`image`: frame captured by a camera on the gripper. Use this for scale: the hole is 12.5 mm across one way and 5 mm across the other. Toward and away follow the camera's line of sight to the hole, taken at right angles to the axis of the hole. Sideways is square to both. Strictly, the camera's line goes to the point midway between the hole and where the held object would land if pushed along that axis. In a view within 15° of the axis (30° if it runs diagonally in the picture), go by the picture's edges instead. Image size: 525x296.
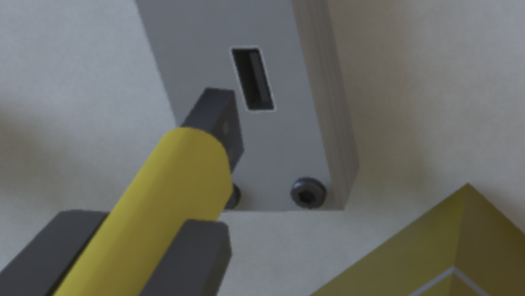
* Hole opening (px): (253, 79)
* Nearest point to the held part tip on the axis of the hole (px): (222, 129)
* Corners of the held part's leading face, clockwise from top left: (205, 86), (235, 89), (245, 151), (217, 148)
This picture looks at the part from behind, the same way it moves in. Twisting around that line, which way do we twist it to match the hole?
Counterclockwise.
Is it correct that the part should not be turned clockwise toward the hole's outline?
Yes
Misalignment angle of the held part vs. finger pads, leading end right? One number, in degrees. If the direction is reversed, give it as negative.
1
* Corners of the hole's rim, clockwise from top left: (230, 47), (259, 47), (275, 110), (247, 110)
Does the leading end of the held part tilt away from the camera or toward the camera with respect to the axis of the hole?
Toward
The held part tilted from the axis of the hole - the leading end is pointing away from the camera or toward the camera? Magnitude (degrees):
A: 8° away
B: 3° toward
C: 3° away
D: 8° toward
B
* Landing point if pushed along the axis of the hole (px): (257, 70)
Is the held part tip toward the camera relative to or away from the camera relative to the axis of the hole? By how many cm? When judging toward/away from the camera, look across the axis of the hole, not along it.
0.21 cm toward
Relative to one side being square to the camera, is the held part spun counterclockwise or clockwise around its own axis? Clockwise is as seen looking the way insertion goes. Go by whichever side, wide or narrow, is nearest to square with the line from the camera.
Counterclockwise
